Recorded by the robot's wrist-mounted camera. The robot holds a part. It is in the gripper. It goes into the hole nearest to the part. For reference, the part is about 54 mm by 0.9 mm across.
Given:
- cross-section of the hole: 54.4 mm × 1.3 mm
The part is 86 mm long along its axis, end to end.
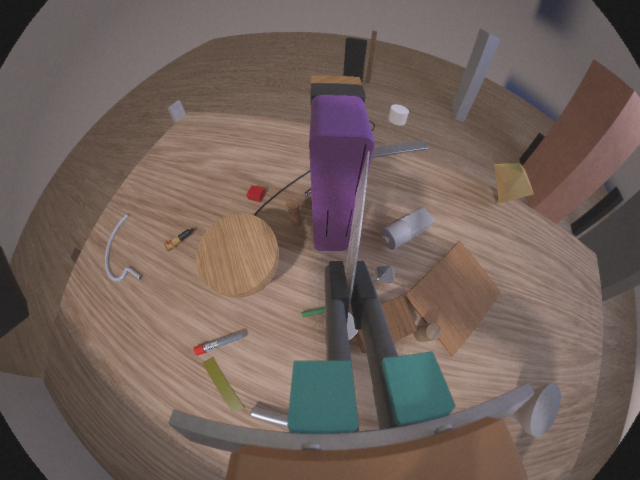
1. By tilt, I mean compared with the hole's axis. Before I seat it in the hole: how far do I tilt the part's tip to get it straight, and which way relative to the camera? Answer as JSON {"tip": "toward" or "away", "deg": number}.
{"tip": "away", "deg": 9.6}
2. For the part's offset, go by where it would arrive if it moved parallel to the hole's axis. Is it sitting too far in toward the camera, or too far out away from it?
Too far in toward the camera
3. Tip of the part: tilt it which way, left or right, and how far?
12.6° to the left
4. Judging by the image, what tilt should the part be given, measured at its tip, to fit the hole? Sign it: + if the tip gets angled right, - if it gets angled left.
-12.6°
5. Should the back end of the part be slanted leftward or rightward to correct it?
It should be slanted rightward.
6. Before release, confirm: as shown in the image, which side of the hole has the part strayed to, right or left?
Right
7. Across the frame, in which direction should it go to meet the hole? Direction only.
left
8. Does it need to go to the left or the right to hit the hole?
left
